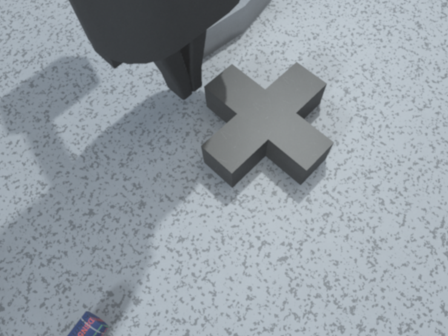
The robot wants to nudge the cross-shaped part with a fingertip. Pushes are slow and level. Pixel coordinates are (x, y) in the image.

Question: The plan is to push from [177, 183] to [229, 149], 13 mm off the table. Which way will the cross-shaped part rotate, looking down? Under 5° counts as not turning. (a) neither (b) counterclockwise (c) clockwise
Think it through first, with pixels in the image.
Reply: In the image, it goes mostly right.
The center of mass is at [265, 123].
The push's line passes through the center of mass.
Pushing right, through the center of mass, slides it with almost no turn.
Answer: a
